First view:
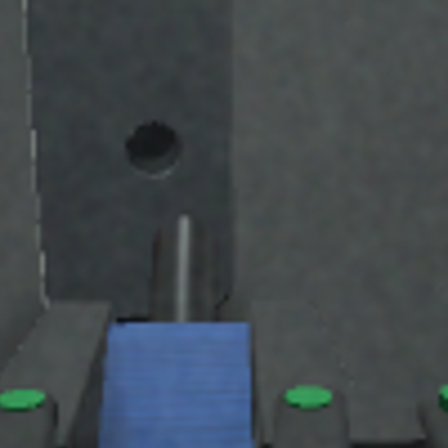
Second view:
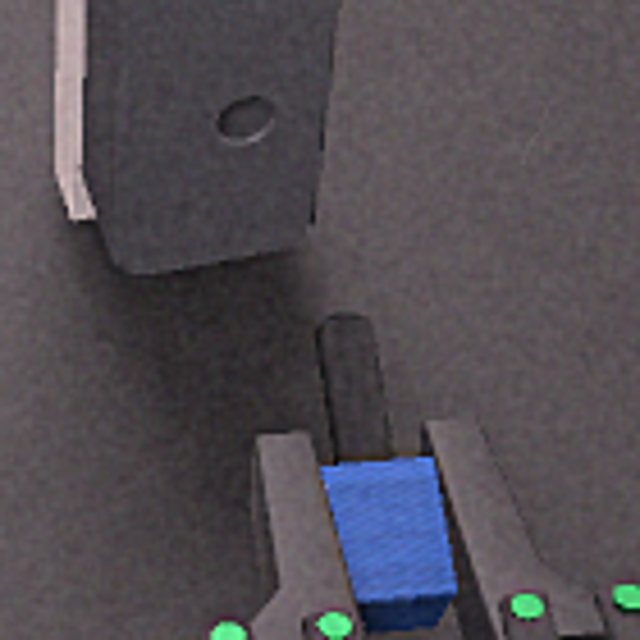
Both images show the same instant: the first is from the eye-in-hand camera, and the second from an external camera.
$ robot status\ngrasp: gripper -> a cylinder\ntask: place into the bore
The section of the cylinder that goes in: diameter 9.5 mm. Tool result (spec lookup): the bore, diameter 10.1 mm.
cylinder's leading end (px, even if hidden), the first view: [185, 236]
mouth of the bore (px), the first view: [153, 150]
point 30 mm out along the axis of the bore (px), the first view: [168, 201]
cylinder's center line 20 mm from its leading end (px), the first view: [182, 331]
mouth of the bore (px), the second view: [246, 120]
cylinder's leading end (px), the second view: [341, 320]
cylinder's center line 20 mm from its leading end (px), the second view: [361, 439]
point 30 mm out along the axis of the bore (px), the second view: [300, 243]
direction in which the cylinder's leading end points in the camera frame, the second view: [-0.12, -0.87, 0.48]
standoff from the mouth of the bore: 48 mm
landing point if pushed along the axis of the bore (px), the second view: [251, 117]
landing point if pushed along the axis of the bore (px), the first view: [158, 146]

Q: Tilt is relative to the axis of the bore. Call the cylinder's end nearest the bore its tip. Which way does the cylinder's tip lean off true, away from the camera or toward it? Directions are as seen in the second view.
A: Toward

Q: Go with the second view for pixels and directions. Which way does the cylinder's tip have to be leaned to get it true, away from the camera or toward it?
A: Away

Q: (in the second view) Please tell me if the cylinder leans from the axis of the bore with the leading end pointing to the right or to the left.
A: right

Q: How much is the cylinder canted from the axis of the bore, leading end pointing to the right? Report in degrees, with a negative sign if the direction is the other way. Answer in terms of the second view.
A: 13.7

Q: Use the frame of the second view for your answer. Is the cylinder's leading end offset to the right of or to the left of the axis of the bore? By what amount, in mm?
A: right, 1 mm
